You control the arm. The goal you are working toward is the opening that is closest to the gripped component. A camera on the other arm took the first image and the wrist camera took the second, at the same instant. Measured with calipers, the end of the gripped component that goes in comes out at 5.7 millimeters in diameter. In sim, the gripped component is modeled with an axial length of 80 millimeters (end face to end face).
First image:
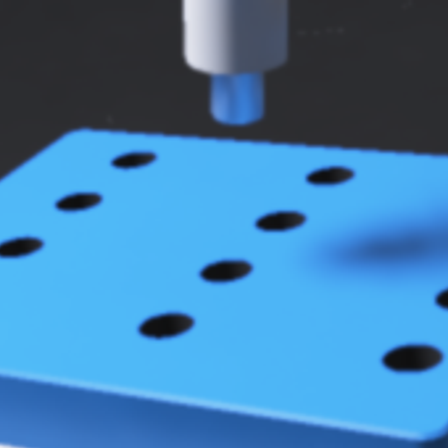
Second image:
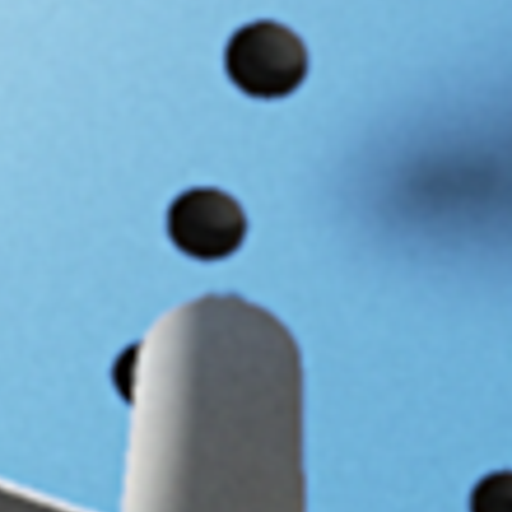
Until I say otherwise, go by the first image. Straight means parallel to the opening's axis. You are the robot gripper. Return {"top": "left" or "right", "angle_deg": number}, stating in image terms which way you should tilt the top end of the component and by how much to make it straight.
{"top": "left", "angle_deg": 6}

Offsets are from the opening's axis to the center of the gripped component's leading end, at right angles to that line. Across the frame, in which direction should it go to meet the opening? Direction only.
left

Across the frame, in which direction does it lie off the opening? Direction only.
right
